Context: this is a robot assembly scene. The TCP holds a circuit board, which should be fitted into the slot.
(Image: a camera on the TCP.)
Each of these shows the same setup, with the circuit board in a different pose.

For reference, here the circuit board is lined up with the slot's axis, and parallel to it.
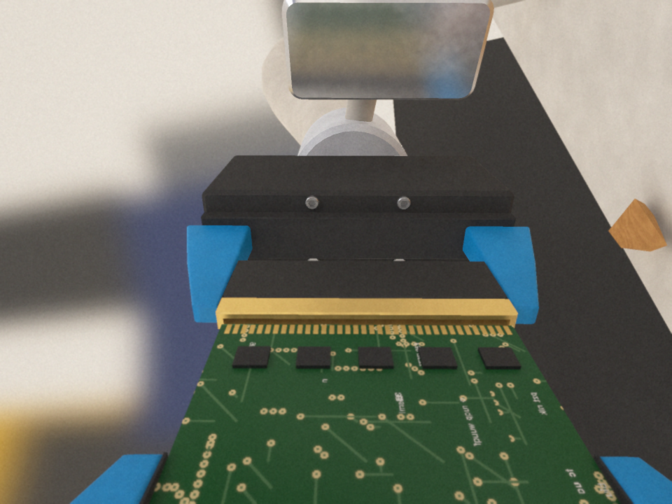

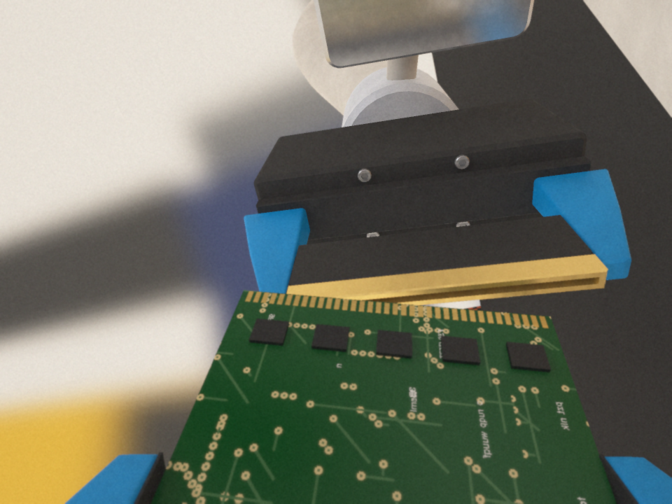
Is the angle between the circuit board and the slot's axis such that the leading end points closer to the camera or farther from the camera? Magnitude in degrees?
6° closer

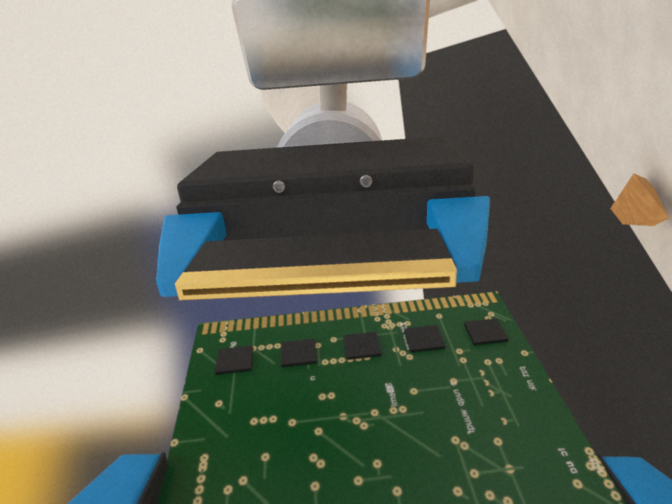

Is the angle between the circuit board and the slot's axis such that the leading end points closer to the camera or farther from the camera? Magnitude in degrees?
9° closer

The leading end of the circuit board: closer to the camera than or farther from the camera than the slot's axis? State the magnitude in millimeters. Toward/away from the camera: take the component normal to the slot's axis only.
2.0 mm closer

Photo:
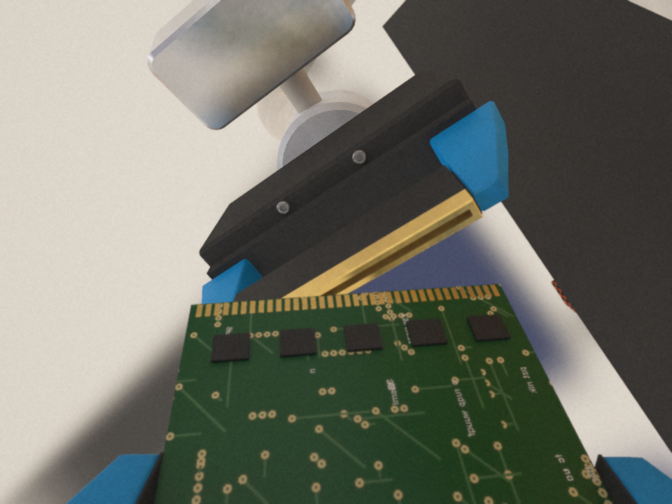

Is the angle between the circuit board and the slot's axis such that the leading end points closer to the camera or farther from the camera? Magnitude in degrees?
17° closer

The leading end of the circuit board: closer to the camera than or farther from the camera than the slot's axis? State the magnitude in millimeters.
1.6 mm closer

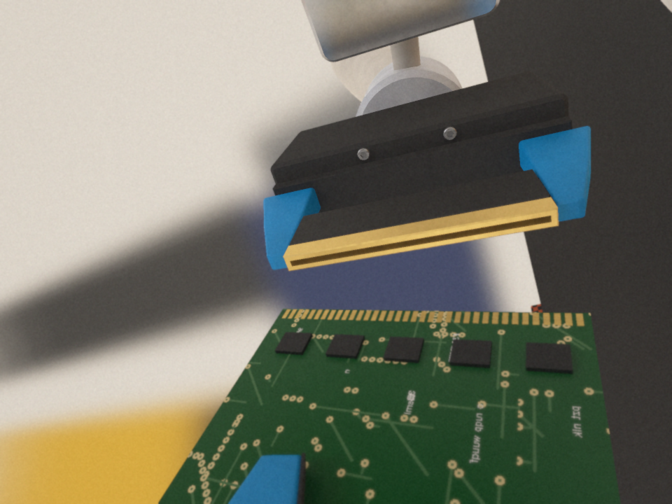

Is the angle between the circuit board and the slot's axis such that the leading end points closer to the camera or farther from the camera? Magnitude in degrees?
5° closer

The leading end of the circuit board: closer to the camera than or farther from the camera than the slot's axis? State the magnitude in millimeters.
5.0 mm farther

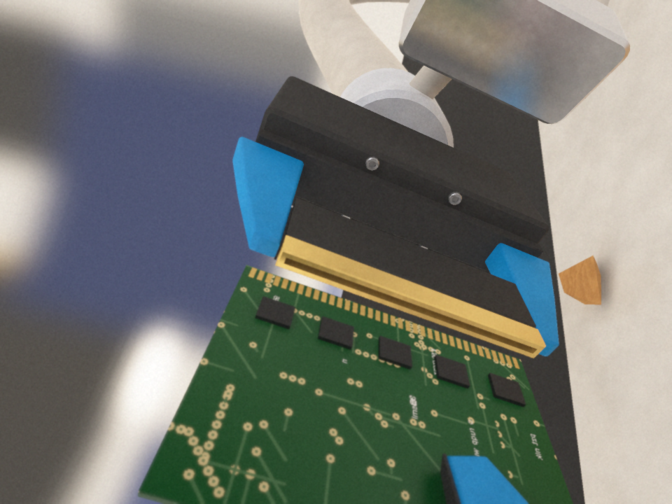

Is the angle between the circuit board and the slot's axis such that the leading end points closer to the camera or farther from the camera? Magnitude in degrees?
1° farther

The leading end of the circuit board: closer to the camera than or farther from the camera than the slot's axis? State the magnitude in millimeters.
4.0 mm closer

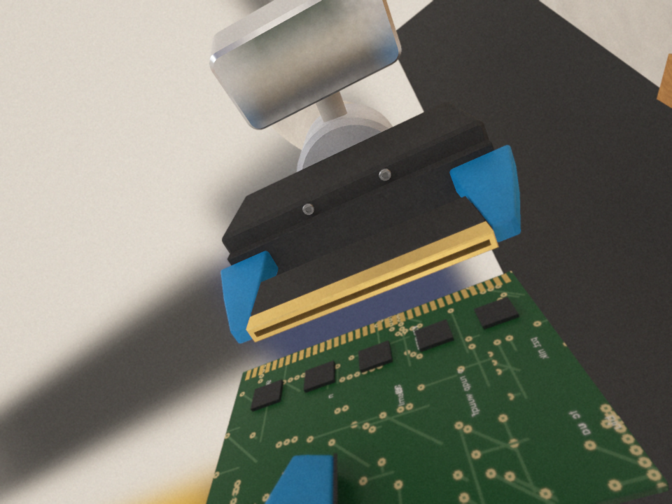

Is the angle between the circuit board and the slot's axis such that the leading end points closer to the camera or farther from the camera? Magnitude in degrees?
0°

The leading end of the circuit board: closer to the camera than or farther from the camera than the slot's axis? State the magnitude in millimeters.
0.0 mm

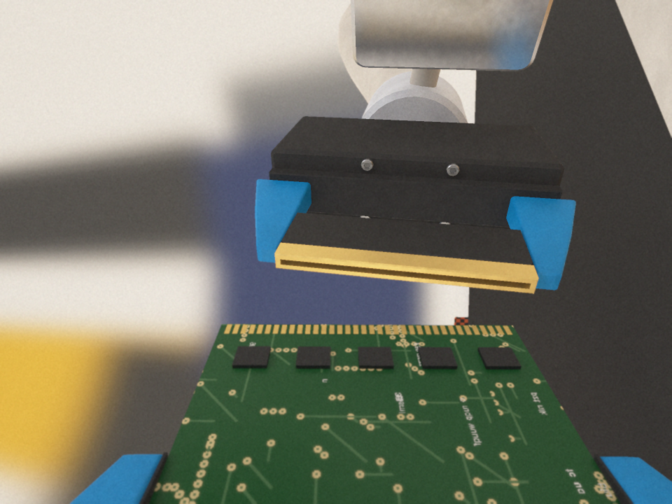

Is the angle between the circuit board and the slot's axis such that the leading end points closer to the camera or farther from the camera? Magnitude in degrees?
6° farther

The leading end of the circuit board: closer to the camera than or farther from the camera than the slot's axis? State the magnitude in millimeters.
0.7 mm farther
